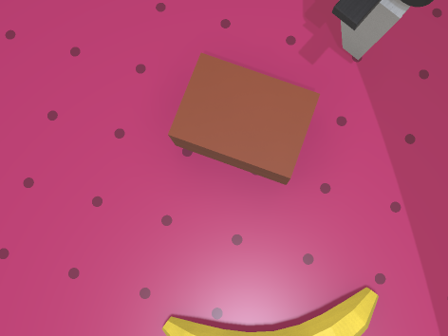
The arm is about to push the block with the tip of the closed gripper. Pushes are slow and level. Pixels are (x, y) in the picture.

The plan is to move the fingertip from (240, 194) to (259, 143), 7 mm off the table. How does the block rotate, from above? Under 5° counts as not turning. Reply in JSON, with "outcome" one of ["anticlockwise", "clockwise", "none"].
{"outcome": "anticlockwise"}
